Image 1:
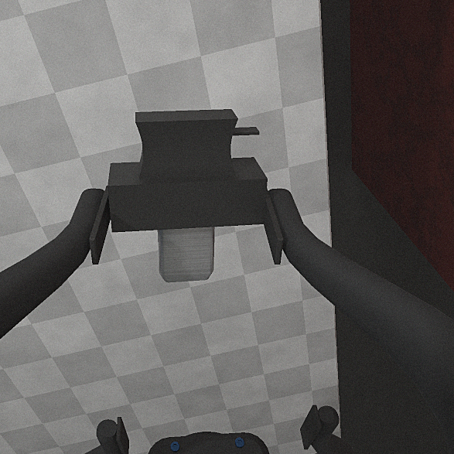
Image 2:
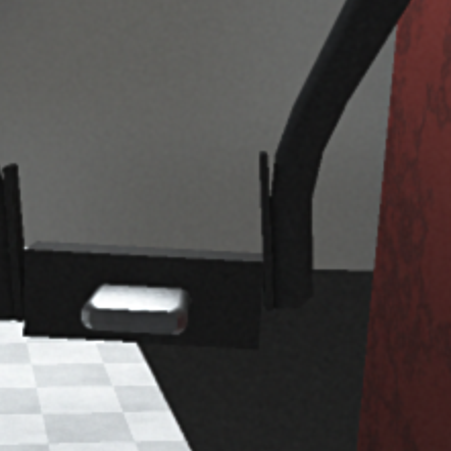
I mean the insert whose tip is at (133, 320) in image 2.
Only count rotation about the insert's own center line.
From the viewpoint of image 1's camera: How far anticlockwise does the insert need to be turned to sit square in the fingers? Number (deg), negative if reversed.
-5.7
